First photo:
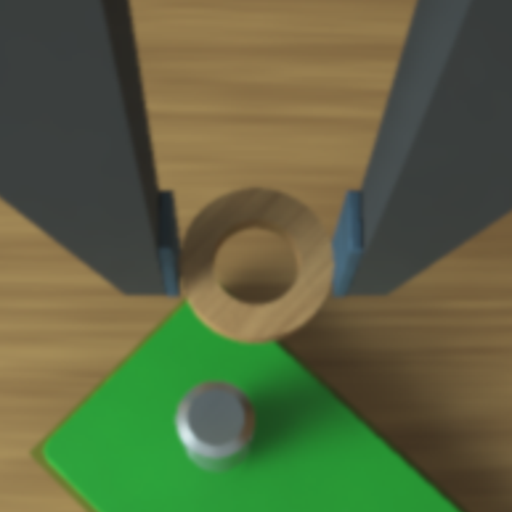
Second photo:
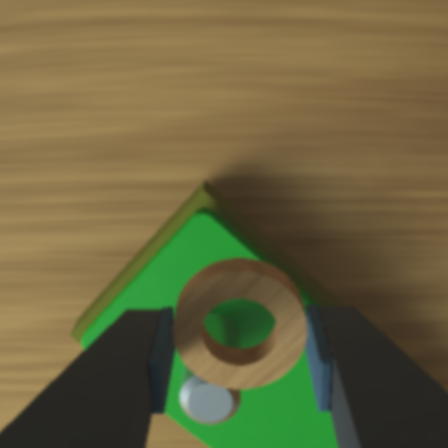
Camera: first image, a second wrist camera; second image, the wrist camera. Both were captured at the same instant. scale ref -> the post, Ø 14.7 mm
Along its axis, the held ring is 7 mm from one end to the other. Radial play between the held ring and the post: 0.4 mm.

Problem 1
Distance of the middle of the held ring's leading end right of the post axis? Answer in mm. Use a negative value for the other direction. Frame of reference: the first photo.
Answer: +7

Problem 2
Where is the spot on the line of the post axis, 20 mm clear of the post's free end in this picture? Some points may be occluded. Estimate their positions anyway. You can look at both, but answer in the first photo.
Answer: [214, 402]

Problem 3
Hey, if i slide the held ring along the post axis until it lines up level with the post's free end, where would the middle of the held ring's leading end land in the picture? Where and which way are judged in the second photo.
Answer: [239, 300]

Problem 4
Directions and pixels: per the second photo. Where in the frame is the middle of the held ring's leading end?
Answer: [239, 316]

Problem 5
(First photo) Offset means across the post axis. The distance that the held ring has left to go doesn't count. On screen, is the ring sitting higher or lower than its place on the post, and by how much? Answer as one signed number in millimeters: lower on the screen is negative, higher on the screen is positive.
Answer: +26 mm

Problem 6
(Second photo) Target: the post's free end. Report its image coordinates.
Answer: [210, 402]

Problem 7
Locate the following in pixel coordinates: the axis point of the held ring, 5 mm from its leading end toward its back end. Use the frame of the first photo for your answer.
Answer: [256, 264]

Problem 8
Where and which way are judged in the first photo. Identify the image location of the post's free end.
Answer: [215, 417]

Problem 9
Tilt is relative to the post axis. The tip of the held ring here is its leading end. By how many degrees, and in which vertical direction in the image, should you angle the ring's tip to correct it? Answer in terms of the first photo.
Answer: 4° down

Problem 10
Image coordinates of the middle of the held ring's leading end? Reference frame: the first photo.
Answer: [255, 269]

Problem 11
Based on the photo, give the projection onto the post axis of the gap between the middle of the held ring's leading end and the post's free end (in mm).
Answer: 9

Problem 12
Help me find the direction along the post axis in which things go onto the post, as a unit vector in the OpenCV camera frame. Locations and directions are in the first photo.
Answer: [0.00, 0.28, 0.96]

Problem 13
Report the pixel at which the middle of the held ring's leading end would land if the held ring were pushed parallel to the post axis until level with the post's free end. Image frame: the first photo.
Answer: [254, 282]

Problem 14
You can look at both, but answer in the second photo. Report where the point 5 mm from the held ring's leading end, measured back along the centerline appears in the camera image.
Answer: [240, 327]

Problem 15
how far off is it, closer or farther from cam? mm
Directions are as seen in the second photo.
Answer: closer, 27 mm

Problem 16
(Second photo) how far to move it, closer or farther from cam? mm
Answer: farther, 27 mm
